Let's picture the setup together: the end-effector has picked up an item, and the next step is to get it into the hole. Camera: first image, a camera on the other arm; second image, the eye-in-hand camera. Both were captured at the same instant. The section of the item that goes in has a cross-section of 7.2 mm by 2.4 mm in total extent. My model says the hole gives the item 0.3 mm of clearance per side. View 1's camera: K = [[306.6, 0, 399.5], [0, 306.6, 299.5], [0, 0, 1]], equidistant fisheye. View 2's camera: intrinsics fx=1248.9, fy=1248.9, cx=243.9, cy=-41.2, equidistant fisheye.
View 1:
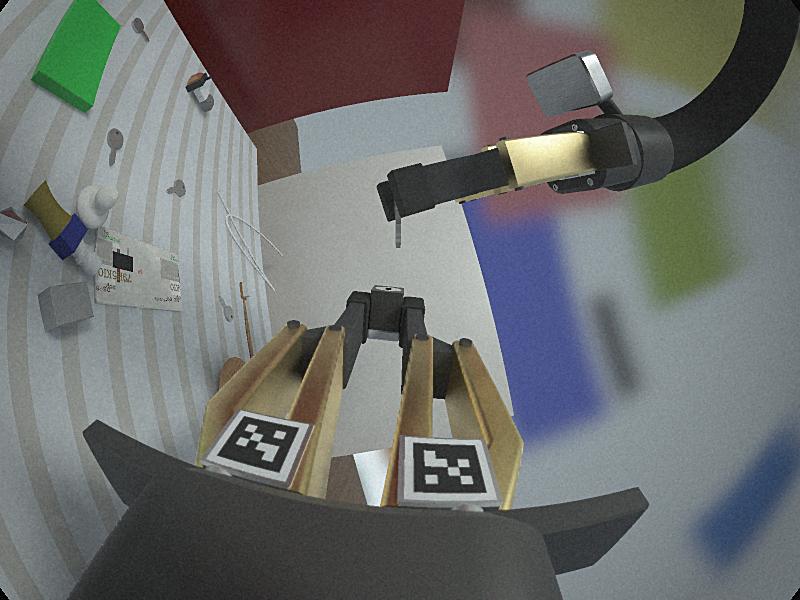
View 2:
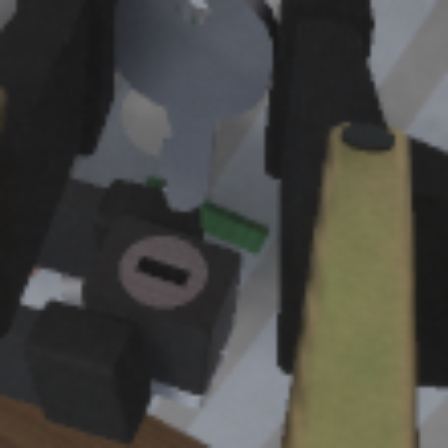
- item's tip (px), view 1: (398, 248)
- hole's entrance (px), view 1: (388, 288)
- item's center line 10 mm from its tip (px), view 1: (398, 228)
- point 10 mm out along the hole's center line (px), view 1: (390, 269)
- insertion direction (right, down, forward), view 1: [-0.10, 0.98, 0.17]
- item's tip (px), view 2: (181, 204)
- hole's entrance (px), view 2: (163, 271)
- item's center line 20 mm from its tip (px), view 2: (190, 93)
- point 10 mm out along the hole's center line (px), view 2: (165, 231)
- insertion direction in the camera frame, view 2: [-0.08, 0.76, 0.64]
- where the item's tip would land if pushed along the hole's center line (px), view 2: (174, 291)
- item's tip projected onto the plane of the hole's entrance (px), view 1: (394, 288)

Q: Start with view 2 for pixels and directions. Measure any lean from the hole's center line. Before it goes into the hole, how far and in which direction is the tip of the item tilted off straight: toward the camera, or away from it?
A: 6° toward the camera

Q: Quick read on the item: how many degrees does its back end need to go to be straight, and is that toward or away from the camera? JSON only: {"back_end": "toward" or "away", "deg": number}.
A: {"back_end": "toward", "deg": 6}

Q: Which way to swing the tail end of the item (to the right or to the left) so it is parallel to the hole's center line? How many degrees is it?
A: 0°

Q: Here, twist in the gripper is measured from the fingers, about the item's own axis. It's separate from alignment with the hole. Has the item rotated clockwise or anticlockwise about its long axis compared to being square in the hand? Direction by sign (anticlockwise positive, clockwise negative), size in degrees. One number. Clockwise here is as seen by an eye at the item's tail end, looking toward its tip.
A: -11

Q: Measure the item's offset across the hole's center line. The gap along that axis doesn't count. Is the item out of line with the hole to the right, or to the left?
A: right

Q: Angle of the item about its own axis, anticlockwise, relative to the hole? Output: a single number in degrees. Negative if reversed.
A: 4

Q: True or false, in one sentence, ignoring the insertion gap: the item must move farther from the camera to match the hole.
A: True, it must move farther from the camera.

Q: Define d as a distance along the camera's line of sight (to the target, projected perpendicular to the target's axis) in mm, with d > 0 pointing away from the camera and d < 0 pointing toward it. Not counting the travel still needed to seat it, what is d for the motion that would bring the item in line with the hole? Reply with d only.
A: 3.6
